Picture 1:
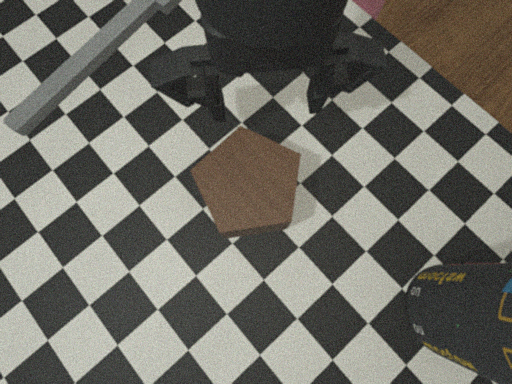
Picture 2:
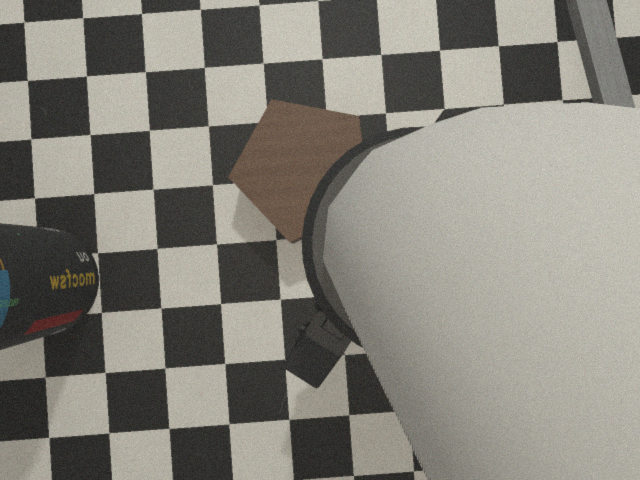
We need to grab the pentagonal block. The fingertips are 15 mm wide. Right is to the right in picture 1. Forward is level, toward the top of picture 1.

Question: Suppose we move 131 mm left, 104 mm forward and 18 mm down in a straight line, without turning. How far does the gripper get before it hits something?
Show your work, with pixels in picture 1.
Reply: Path of the gripper's tip: [266, 107] to [116, 12]
Height above the table: 41 mm to 24 mm
Nothing is in the way.
Answer: All the way
